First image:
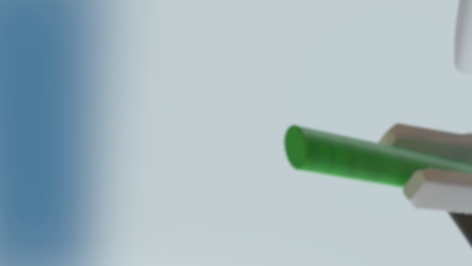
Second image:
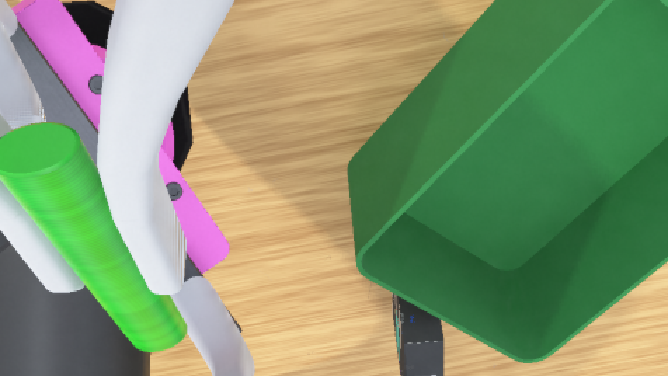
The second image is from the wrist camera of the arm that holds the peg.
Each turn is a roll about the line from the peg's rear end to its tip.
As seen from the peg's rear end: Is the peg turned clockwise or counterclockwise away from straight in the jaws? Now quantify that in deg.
counterclockwise, 17 degrees
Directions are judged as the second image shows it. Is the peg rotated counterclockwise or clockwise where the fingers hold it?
counterclockwise
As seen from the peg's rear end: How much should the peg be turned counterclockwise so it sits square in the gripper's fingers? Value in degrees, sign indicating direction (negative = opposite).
-17
